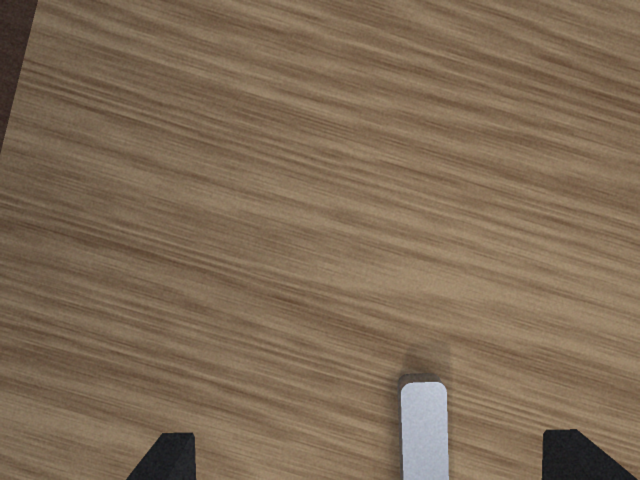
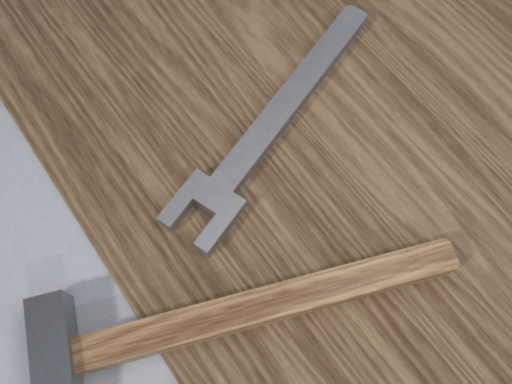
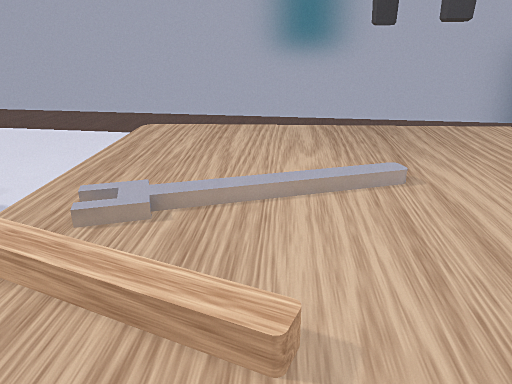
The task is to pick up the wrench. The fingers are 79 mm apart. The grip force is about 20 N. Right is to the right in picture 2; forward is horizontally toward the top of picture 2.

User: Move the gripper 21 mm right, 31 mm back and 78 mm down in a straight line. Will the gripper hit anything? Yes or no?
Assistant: No
